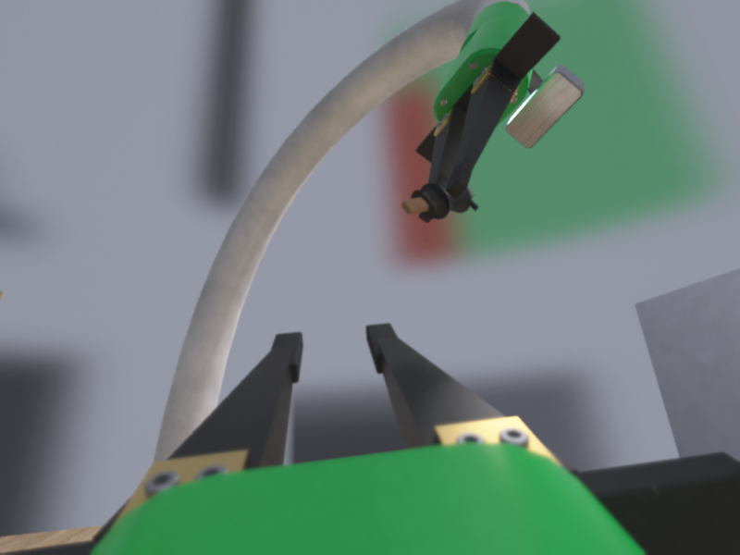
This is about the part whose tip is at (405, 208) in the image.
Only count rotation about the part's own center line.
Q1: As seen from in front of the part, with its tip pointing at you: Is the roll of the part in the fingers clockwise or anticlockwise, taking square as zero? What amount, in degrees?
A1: 12° anticlockwise
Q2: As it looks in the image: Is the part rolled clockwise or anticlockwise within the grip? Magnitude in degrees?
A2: 12° anticlockwise
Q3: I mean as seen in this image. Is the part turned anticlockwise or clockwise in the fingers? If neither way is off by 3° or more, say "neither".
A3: Anticlockwise
